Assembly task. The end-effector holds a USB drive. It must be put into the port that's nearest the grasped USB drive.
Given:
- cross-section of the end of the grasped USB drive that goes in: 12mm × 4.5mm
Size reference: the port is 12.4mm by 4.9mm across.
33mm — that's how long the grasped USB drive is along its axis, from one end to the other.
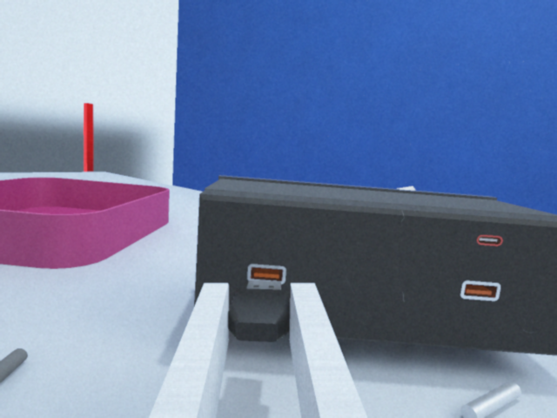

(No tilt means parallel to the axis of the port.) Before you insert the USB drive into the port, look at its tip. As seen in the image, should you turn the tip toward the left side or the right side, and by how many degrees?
The left side, 3 degrees
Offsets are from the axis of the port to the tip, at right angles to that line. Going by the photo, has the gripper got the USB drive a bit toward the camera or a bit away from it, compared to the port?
A bit away from the camera, 2.2 mm.
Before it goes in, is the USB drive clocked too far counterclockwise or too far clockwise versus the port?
counterclockwise
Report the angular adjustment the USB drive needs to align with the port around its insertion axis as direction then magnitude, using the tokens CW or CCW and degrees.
CW 4
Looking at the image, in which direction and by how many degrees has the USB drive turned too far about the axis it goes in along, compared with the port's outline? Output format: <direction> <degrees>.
counterclockwise 4
